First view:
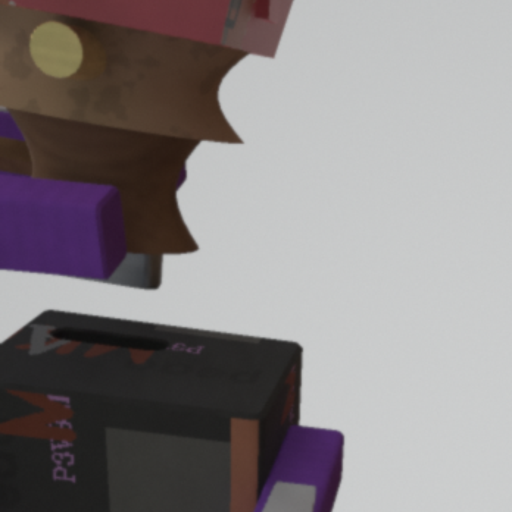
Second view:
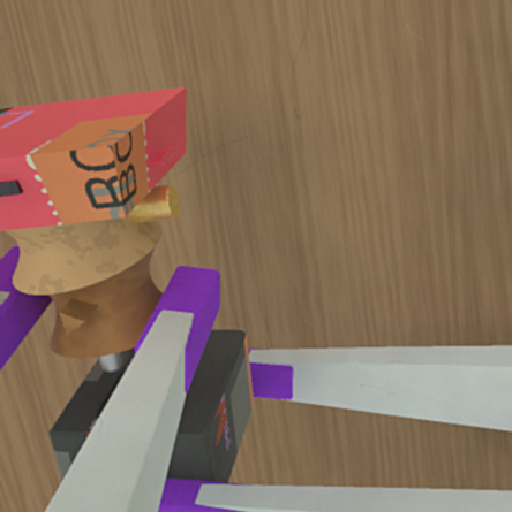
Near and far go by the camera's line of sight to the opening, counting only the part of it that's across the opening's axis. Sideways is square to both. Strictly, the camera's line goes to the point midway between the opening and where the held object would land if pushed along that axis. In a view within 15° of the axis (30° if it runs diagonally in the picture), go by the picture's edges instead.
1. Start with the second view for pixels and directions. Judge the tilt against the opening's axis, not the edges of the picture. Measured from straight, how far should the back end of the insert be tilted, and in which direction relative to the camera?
5°, toward the camera

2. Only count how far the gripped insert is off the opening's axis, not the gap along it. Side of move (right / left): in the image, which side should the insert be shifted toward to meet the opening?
Left

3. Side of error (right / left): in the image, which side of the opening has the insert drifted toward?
Right

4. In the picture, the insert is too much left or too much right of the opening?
Too much right

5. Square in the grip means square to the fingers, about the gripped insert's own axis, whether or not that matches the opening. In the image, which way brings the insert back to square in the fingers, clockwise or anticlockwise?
anticlockwise

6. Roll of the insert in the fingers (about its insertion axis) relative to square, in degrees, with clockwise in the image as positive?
2°

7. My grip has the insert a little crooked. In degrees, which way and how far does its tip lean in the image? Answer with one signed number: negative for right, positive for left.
-6°

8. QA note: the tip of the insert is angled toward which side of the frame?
Right
